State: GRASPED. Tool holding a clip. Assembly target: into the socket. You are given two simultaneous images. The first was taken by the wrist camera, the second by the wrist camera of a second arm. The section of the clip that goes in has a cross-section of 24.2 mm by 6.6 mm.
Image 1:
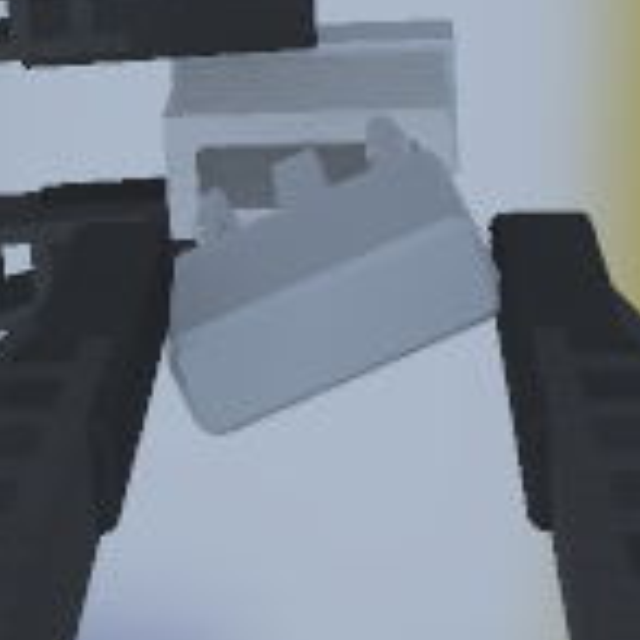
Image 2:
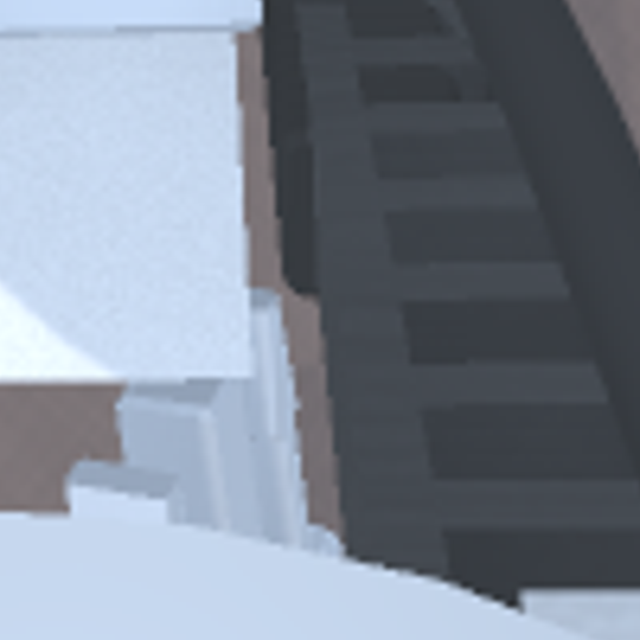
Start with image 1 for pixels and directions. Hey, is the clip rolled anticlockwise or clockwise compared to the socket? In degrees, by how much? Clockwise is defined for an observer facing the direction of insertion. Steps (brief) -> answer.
Across its tip, its midline runs from (212, 222) to (397, 140)
Matched to the socket, that would run from (203, 188) to (405, 175)
So it's rolled about 21° anticlockwise
Answer: anticlockwise, 21 deg
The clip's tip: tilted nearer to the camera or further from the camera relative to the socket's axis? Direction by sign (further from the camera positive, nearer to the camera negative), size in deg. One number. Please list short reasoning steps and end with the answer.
Tip at (304, 181)
30 mm back along its center line: (326, 281)
If it were straight, that would be at (292, 307)
The difference has a component of 28.6 px nearer to the camera
At about 10.31 px/mm, that's 28.6 / 10.31 = 2.8 mm
Its rear end leans asin(2.8 / 30) = 5° that way, so its tip points further from the camera
Answer: 5
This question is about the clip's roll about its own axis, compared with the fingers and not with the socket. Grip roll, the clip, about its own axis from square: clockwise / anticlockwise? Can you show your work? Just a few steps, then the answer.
Across its tip, its midline runs from (212, 222) to (397, 140)
Square in the fingers, that would run from (203, 187) to (405, 175)
So it's rolled about 21° anticlockwise
Answer: anticlockwise
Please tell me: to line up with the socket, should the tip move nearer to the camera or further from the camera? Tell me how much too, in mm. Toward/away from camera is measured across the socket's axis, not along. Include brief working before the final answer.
Image 1: tip at (304, 181), socket at (308, 174)
Image 2: tip at (176, 382), socket at (125, 249)
Let g be the gap along the axis, d the offset away from image 1's camera, and s the offset to the right in image 1
s ≈ -0.4 mm
In image 1 it looks 0.8 mm out along the axis: 0.37 g + 0.93 d = 0.8
In image 2 it looks 8.1 mm out along the axis: 0.9 g + 0.04 d - 0.43 s = 8.1
Solving: g = 8.9 mm, d = -2.7 mm
Answer: further, 2.7 mm
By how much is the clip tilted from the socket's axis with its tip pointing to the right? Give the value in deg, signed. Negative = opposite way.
-5
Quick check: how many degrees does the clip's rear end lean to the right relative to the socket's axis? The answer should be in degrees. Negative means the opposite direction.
5
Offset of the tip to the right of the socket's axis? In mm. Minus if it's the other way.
-0.4
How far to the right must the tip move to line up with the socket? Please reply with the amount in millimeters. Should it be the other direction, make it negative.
0.4
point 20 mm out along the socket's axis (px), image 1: (301, 248)
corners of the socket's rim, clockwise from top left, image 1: (195, 145), (420, 138), (423, 204), (199, 209)
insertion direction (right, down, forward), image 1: [0.08, -0.22, 0.97]
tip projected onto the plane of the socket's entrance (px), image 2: (169, 247)
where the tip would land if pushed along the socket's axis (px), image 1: (307, 151)
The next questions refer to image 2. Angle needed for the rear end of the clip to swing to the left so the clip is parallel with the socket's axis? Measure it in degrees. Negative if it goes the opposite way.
5
